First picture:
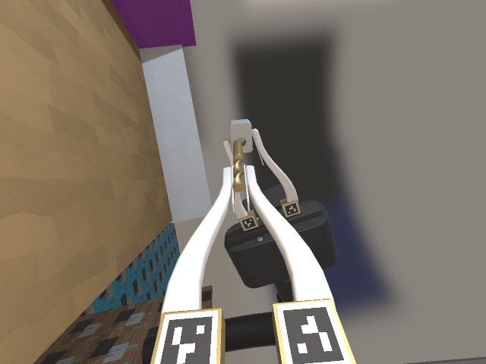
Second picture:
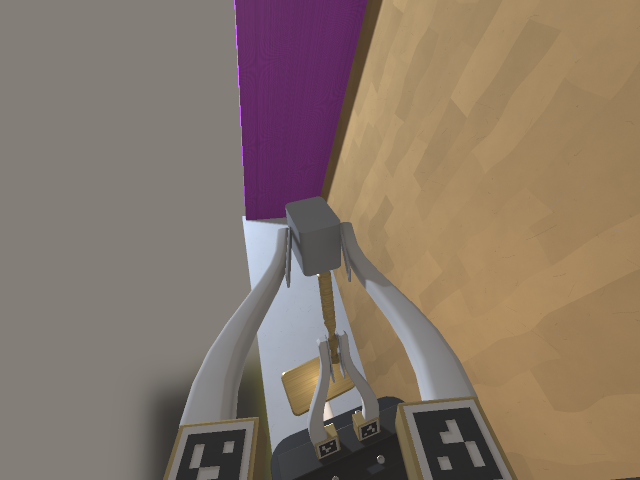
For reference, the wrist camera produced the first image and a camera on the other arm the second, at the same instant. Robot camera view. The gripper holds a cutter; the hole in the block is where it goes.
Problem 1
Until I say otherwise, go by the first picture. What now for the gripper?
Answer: Swing the cutter's back end 7° up in the image, pivoting on its leading end. Move the cutter 3.4 mm right. Then guide it straight in.
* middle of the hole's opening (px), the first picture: [241, 141]
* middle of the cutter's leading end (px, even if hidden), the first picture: [237, 143]
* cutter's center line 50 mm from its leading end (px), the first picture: [238, 170]
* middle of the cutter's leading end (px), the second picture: [324, 272]
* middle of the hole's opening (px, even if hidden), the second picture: [317, 260]
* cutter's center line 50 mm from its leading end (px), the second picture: [331, 339]
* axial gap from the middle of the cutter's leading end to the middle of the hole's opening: 10.4 mm
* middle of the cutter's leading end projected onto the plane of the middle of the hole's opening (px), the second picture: [323, 257]
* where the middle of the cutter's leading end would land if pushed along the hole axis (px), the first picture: [237, 141]
